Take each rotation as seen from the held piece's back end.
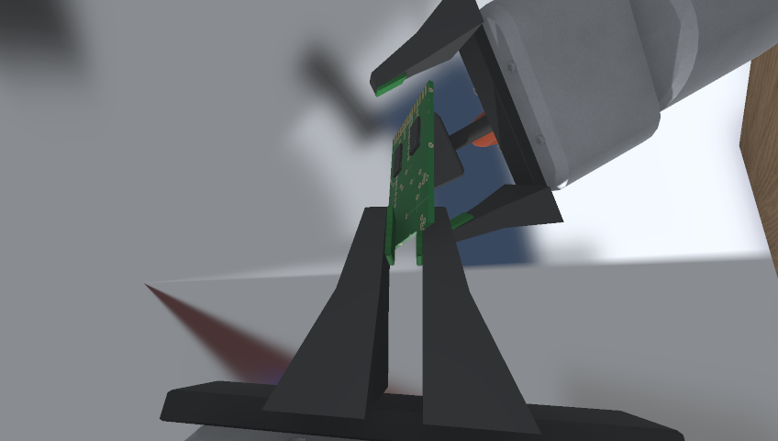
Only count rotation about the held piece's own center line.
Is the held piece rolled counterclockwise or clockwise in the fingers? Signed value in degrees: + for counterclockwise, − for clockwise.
-26
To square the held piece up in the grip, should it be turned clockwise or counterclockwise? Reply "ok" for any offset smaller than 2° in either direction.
Counterclockwise
